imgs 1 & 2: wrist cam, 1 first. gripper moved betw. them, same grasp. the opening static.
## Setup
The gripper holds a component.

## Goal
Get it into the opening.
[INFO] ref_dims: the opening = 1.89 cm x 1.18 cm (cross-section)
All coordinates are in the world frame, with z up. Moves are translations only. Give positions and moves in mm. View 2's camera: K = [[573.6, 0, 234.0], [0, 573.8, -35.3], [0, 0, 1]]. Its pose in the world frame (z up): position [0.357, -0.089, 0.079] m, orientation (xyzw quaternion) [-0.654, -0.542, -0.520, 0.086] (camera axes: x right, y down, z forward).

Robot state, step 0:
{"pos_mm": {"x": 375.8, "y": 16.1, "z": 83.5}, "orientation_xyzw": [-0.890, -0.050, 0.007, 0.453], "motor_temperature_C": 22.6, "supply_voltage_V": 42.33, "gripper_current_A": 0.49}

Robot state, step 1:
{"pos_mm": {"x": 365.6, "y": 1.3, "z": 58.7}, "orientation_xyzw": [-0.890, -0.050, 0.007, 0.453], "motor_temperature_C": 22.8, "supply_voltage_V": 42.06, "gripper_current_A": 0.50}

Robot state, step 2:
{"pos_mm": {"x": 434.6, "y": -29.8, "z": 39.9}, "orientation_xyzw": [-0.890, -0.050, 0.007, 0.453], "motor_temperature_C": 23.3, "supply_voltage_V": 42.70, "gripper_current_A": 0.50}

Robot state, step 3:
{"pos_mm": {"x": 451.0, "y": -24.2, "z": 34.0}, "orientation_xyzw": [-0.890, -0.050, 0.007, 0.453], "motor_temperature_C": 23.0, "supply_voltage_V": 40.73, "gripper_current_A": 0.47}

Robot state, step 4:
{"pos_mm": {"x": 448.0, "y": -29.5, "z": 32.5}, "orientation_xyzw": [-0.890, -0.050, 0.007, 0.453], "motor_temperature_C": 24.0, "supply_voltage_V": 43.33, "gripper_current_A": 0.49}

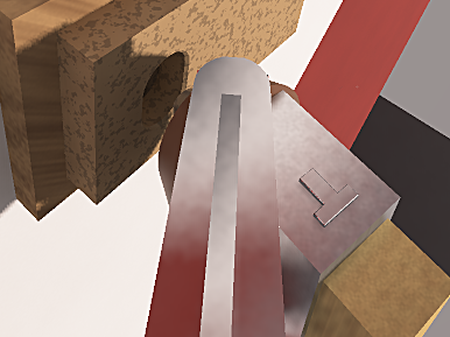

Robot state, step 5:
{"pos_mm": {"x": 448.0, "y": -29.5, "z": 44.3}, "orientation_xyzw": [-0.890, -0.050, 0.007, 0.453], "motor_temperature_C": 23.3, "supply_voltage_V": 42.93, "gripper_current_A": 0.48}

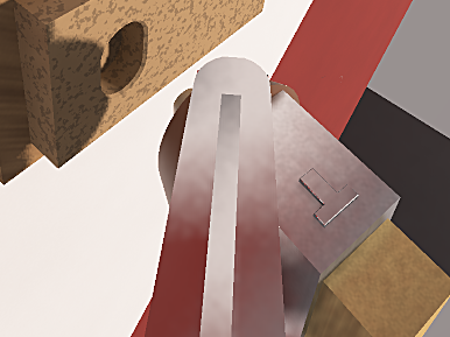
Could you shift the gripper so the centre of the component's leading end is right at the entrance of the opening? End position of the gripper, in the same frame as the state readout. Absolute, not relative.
{"x": 445.9, "y": -30.9, "z": 28.3}
